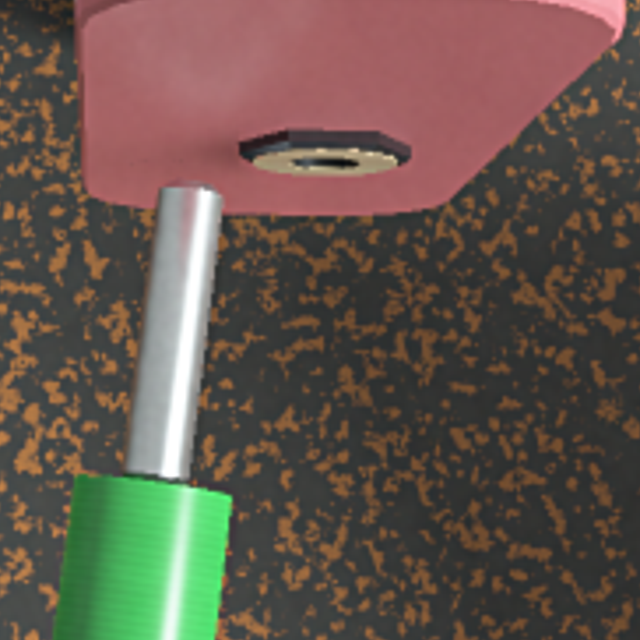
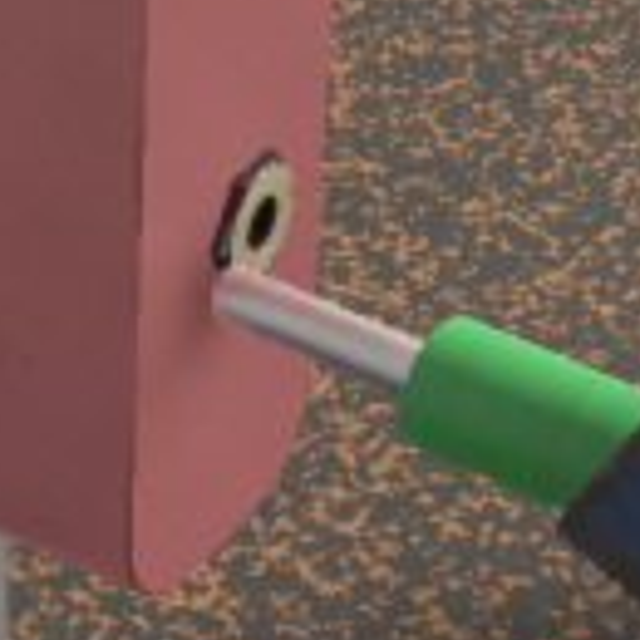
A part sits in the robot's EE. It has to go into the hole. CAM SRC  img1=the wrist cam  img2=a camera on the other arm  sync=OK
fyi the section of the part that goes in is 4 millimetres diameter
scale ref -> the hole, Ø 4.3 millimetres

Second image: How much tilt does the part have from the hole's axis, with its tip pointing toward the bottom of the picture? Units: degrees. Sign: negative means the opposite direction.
-2
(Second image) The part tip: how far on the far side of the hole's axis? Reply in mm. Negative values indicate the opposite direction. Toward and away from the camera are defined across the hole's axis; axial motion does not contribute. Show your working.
The second image: tip at [221, 289], hole at [261, 223]
The first image: tip at [191, 185], hole at [324, 162]
Let g be the gap along the axis, d the offset away from the second image's camera, and s the offset downward in the second image
s ≈ 5.3 mm
In the second image it looks -1.0 mm out along the axis: 0.92 g + 0.4 d = -1.0
In the first image it looks -8.0 mm across the axis (right is positive): 0.72 d - 0.7 s = -8.0
Solving: g = 1.5 mm, d = -6.0 mm
Final answer: -6.0
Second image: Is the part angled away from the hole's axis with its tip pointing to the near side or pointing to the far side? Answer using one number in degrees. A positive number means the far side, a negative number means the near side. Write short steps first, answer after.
If it were straight, the part would be seen about 66° from end-on
It's seen about 60° from end-on
Its back end leans 66 - 60 = 6° to the near side, so its tip points to the far side
Final answer: +6
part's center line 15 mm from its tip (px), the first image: [159, 435]
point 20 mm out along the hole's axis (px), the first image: [323, 503]
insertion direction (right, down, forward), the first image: [0.03, -0.98, 0.22]
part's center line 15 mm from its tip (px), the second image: [401, 366]
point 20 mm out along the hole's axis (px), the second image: [516, 315]
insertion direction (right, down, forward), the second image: [-0.85, -0.30, 0.42]
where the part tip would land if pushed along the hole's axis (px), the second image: [202, 282]
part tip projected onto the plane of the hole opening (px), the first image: [192, 160]
